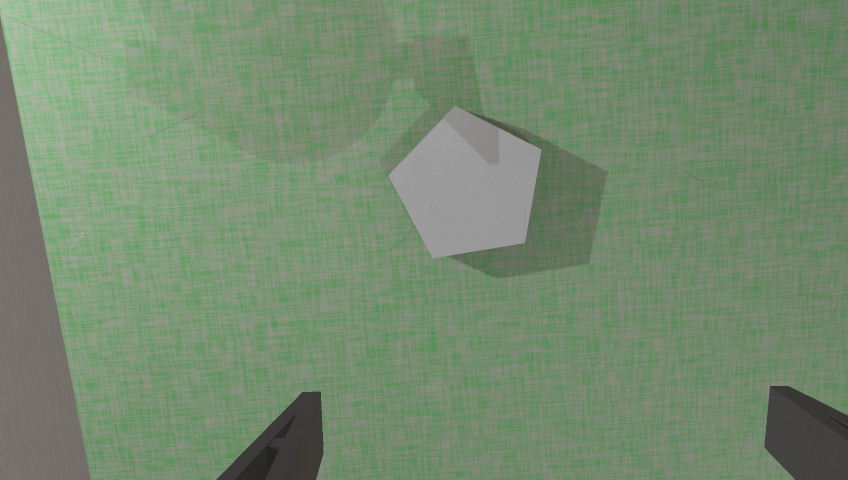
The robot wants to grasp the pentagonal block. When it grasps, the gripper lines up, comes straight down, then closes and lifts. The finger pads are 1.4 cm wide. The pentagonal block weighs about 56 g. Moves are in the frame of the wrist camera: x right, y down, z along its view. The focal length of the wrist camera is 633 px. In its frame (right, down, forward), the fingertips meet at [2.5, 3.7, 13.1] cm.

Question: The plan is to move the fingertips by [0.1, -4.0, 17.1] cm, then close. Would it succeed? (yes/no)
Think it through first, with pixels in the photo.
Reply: Open fingertips: [382, 235] and [575, 233]
Their height above the table: 0.6 cm
Way in: clear.
The fingers overlap it by 1.4 cm from their tips.
Width at the pads: 5.0 cm
Once gripped, the pads press on it about 20° from head-on.
Weight: about 56 g
Center of mass: [467, 185], 2.5 cm horizontally from the middle of where it's gripped
The pads can hold that.
Answer: yes

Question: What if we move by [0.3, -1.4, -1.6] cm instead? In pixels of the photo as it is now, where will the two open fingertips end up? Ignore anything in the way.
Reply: [323, 372] and [832, 365]

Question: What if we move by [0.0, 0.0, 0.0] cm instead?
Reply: [322, 424] and [767, 419]

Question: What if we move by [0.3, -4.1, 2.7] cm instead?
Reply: [351, 229] and [719, 224]

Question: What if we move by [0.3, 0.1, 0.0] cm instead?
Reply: [337, 425] and [782, 420]
